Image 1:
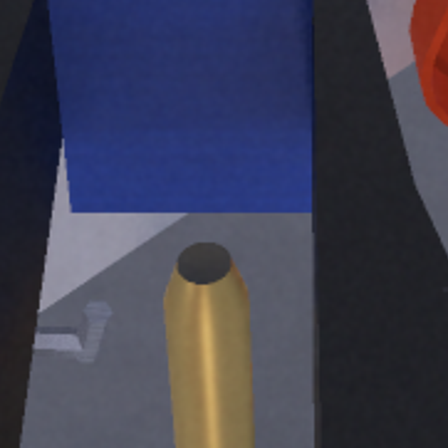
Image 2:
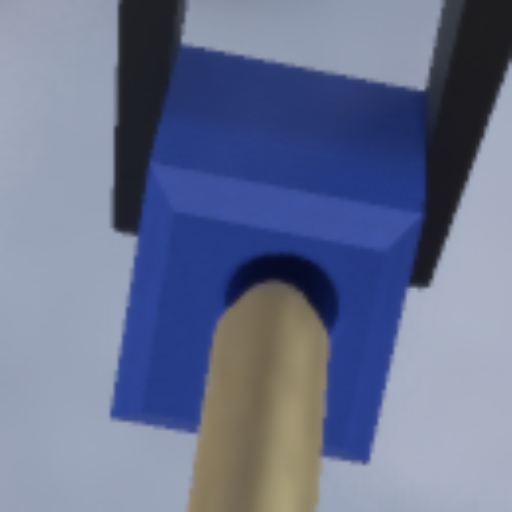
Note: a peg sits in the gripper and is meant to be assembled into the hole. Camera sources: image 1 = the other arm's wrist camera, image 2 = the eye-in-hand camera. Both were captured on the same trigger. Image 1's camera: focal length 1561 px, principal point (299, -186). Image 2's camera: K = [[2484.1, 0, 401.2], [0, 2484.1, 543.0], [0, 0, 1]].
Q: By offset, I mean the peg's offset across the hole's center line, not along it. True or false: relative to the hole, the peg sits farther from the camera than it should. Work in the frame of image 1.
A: False
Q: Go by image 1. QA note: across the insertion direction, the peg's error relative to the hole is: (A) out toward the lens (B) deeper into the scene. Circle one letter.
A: A
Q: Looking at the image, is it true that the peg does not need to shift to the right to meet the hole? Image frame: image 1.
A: No
